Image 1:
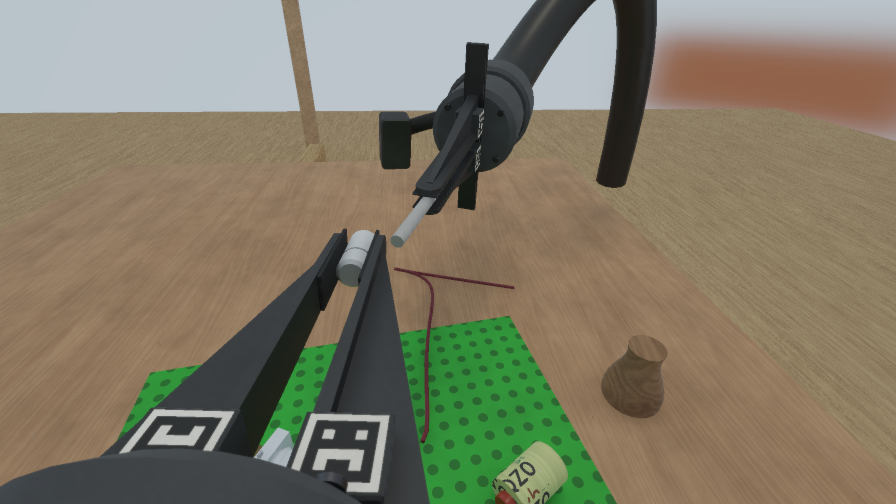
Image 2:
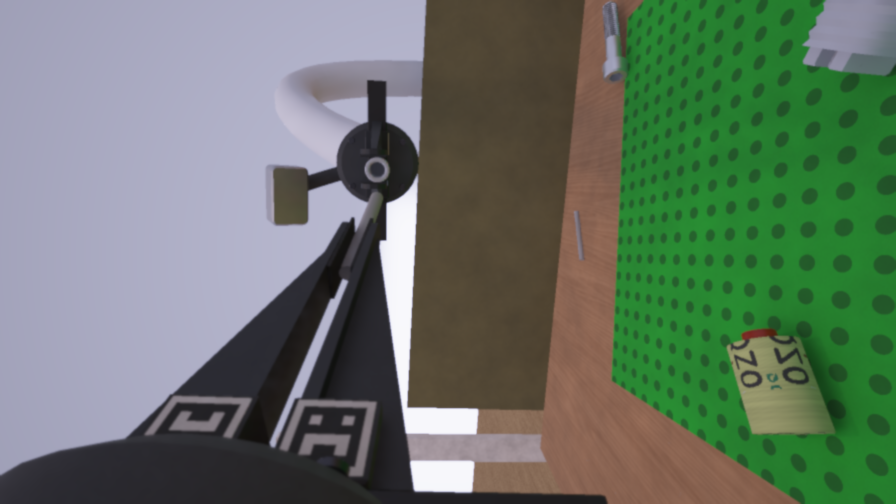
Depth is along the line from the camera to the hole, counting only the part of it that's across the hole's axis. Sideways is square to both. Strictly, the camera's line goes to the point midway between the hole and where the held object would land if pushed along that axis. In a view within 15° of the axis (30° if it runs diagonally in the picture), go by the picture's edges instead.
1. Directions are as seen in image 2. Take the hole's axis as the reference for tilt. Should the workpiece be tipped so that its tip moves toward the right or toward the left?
Its tip should move toward the left.
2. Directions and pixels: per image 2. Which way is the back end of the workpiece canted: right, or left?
It's canted left.
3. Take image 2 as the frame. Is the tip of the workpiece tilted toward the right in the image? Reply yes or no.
yes
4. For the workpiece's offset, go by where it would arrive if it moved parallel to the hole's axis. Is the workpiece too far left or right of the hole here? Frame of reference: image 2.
left
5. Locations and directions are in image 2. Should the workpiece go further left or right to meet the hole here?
right
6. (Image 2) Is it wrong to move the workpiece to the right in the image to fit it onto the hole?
No
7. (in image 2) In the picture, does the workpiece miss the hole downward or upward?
It misses downward in the picture.
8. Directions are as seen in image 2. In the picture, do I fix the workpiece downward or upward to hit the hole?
Fix it upward in the picture.
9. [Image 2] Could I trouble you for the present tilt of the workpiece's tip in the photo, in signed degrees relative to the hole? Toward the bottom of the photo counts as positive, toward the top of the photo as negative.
-16°
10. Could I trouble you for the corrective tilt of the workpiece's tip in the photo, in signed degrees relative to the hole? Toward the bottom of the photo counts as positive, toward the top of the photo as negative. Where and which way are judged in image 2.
+16°
